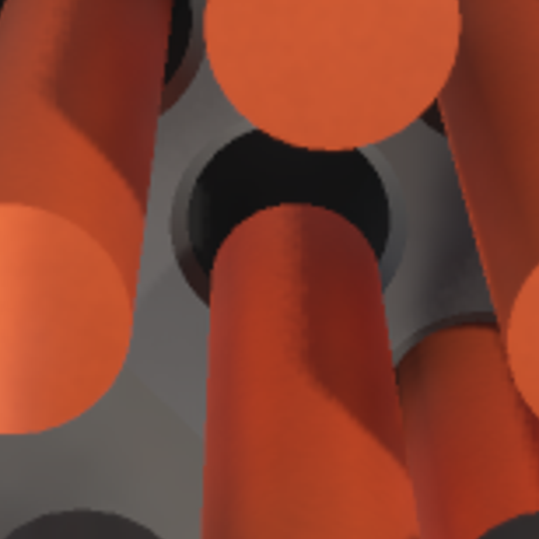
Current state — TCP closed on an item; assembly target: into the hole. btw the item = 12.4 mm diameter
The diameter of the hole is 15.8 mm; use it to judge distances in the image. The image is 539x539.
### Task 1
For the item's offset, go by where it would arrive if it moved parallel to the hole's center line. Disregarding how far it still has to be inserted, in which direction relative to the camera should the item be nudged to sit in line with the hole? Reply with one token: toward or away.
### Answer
toward
